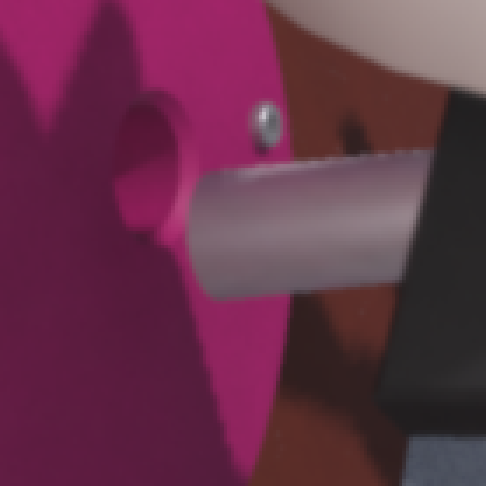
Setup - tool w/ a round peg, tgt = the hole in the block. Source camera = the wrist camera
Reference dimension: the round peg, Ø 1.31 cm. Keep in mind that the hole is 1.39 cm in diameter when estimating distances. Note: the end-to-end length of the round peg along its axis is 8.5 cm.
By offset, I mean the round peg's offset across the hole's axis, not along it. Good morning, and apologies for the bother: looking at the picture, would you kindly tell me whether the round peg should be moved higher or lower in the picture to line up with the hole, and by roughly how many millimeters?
Higher, by 7.1 mm
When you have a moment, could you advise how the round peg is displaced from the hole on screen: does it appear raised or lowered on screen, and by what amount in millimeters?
Lowered, 7.1 mm
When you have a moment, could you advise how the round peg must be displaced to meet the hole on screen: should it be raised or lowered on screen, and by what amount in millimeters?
Raised, 7.1 mm
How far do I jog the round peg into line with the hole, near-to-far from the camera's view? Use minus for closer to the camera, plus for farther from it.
+4.0 mm
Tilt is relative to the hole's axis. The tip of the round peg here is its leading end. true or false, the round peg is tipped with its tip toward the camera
true
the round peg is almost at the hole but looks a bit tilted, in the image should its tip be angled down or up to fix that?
its tip should be angled up.
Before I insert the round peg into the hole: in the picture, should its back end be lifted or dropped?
Dropped
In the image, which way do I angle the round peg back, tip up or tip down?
Tip up
